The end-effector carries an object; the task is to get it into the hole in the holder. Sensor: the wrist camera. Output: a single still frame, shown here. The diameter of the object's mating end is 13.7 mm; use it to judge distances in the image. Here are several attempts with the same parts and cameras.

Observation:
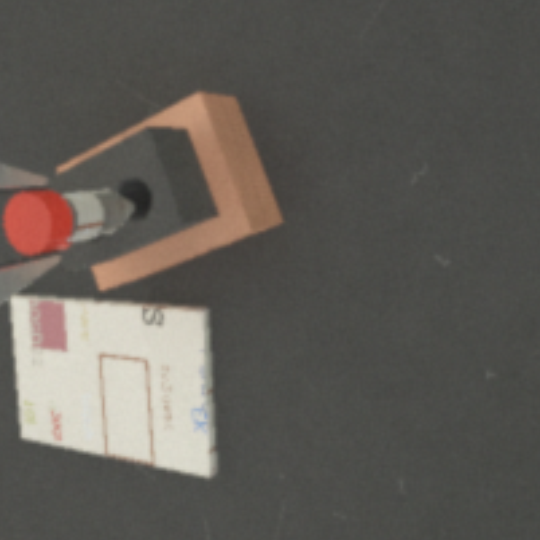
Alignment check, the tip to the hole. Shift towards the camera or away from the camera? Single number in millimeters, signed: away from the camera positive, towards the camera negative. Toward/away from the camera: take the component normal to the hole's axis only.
4.9
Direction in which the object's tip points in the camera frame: [0.45, -0.10, 0.89]

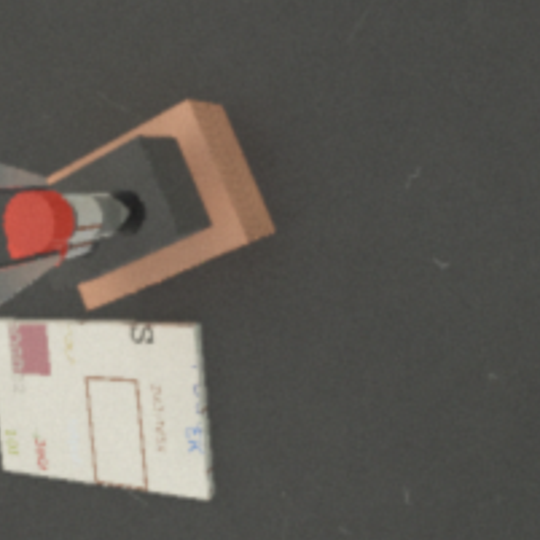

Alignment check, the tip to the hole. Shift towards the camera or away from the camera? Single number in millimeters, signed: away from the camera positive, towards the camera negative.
-0.1
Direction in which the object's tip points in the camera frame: [0.39, -0.06, 0.92]
